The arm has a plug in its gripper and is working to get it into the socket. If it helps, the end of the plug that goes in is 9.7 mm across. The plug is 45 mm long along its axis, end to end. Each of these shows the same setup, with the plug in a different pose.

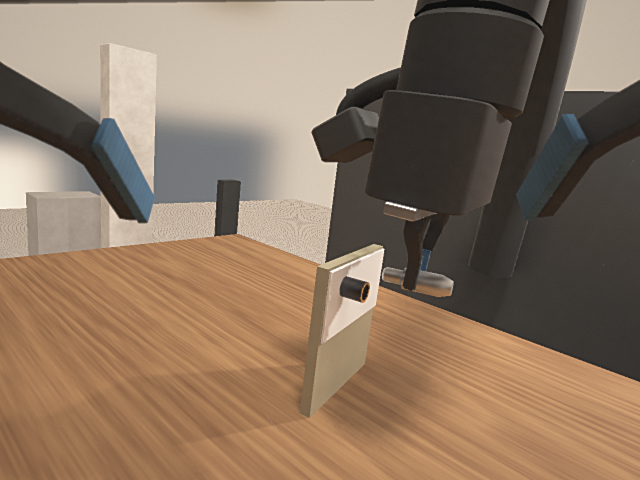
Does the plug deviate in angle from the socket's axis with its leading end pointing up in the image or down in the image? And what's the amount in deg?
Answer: down, 3 degrees
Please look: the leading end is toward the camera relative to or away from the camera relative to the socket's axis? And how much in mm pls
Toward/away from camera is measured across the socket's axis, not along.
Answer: away, 18 mm
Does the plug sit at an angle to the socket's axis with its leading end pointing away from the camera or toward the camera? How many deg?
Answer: toward, 4 degrees
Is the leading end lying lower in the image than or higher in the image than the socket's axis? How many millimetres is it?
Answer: higher, 15 mm
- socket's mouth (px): (365, 292)
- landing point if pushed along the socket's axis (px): (380, 272)
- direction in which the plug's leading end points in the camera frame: [-0.90, -0.18, 0.40]

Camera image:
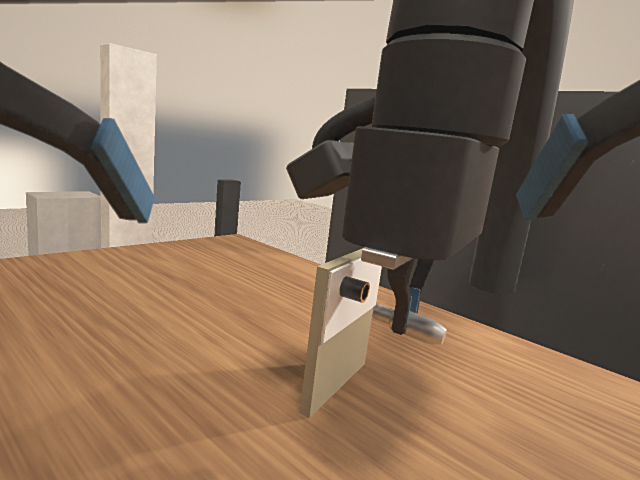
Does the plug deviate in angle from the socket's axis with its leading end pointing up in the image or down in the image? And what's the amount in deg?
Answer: up, 3 degrees
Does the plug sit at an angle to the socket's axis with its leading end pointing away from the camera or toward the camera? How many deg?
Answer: toward, 1 degree
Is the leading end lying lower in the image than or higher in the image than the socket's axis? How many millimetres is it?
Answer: lower, 9 mm
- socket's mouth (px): (365, 292)
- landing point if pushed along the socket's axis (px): (361, 306)
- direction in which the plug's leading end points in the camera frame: [-0.85, -0.27, 0.45]

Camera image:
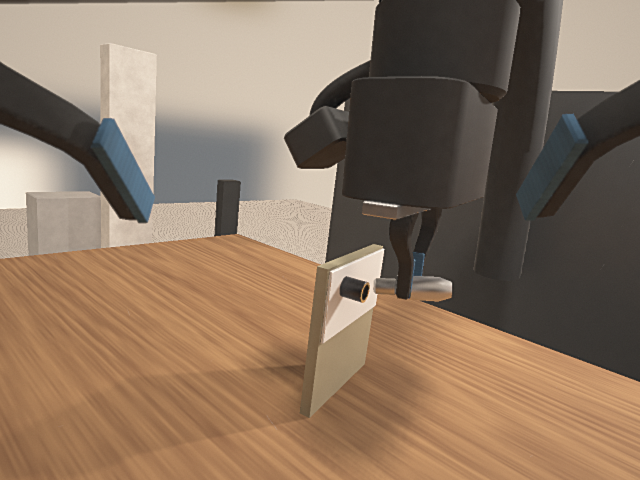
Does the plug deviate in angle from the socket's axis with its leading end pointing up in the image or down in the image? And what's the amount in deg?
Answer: down, 13 degrees
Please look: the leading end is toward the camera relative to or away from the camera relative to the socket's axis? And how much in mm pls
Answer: toward, 11 mm
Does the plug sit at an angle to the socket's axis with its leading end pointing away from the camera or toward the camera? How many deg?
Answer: toward, 16 degrees
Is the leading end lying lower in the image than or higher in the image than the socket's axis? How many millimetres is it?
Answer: higher, 5 mm
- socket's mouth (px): (365, 292)
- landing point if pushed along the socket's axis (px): (361, 282)
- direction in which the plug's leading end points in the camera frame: [-0.98, -0.03, 0.18]

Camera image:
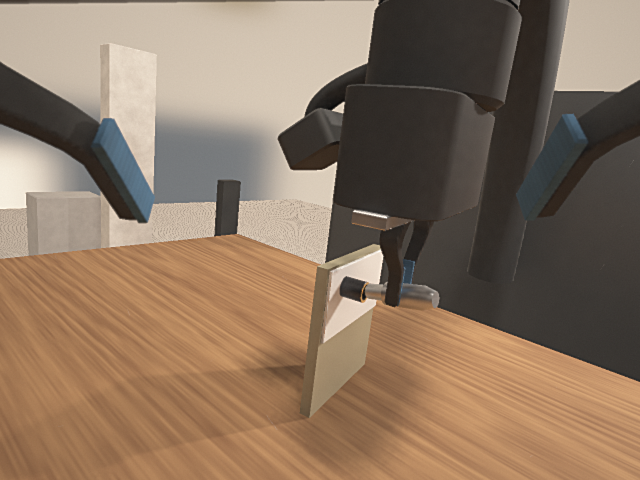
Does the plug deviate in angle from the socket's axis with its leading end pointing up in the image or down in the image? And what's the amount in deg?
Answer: down, 7 degrees
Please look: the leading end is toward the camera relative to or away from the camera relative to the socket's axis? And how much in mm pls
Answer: toward, 4 mm
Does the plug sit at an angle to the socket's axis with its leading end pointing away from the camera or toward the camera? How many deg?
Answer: away, 14 degrees
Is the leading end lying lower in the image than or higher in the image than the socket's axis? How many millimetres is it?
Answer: higher, 1 mm
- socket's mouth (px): (365, 292)
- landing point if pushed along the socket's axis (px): (363, 289)
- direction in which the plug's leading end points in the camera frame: [-0.77, -0.03, 0.64]

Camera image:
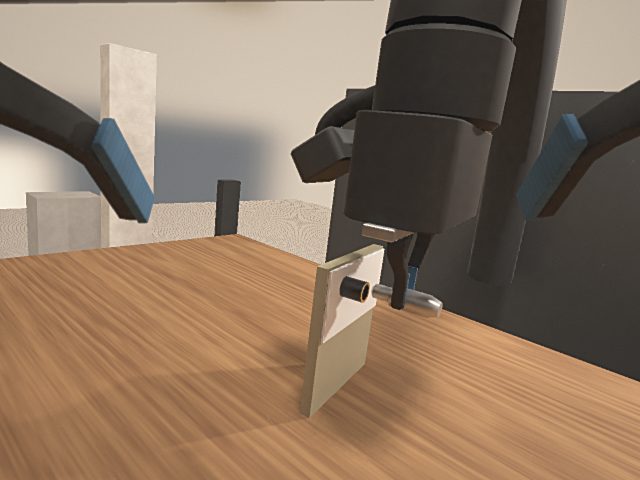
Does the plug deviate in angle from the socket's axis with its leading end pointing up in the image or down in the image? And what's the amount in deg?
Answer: 0 degrees
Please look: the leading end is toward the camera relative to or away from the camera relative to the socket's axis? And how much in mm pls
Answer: away, 13 mm
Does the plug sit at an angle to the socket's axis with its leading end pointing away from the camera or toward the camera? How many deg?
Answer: away, 2 degrees
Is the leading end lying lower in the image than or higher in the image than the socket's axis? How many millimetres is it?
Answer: higher, 3 mm
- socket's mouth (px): (365, 292)
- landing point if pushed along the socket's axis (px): (372, 289)
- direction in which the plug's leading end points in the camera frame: [-0.84, -0.21, 0.49]

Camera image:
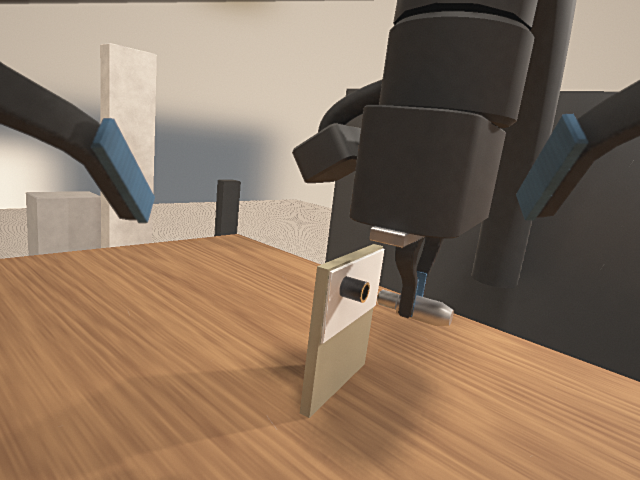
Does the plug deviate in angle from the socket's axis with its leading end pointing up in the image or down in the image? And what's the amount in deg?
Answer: 0 degrees
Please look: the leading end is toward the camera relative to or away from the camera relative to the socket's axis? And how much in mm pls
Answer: 0 mm
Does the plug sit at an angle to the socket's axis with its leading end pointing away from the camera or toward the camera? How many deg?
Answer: 0 degrees
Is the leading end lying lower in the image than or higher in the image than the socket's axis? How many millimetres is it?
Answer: 0 mm
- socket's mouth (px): (365, 292)
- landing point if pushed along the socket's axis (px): (365, 292)
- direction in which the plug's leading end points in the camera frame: [-0.86, -0.21, 0.46]

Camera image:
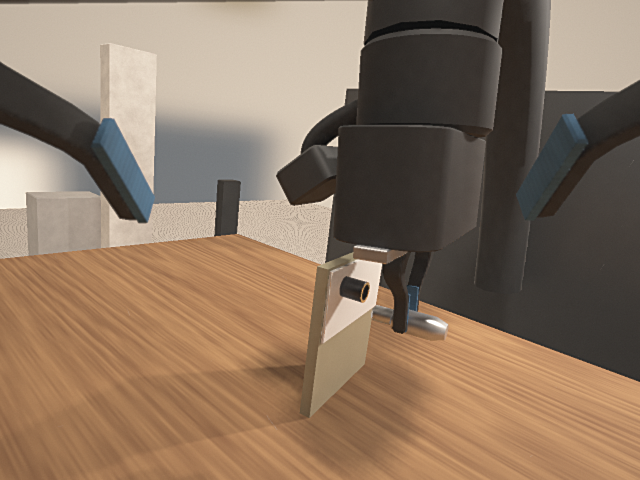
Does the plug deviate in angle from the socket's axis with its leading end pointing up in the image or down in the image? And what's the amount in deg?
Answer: down, 2 degrees
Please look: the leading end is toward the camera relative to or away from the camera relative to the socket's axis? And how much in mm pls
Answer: toward, 2 mm
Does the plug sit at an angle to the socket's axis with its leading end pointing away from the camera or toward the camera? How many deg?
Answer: toward, 1 degree
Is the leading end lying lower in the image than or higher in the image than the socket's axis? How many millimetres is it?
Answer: lower, 10 mm
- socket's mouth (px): (365, 292)
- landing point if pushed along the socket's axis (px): (359, 307)
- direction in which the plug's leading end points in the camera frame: [-0.88, -0.18, 0.44]

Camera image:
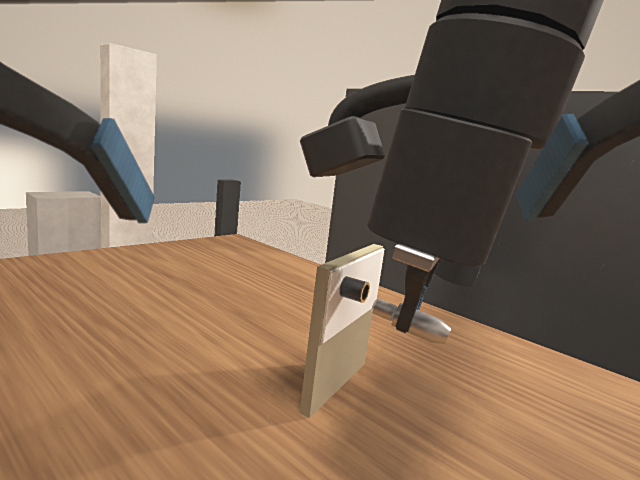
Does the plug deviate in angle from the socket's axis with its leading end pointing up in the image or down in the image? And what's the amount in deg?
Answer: up, 6 degrees
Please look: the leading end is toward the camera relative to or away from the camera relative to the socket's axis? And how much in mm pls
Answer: toward, 13 mm
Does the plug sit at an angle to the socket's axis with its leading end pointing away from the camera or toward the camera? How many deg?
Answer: toward, 9 degrees
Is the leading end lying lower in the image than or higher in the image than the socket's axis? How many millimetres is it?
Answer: lower, 6 mm
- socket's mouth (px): (365, 292)
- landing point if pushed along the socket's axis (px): (355, 299)
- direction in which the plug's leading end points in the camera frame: [-0.88, -0.33, 0.33]
